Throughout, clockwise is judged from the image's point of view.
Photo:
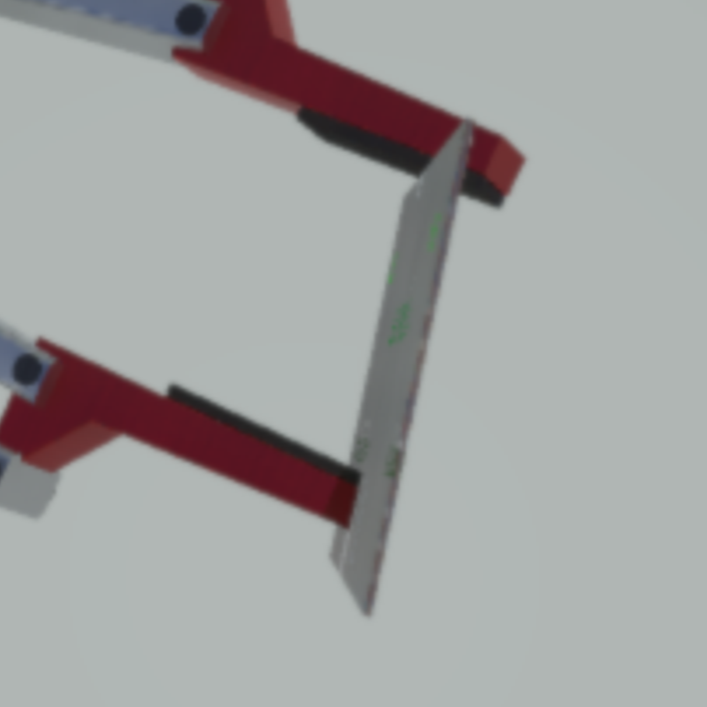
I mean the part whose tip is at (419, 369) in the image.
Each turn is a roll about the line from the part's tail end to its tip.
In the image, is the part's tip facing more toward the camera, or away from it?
toward
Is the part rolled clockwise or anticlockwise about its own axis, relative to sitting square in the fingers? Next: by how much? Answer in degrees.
anticlockwise, 13.9°
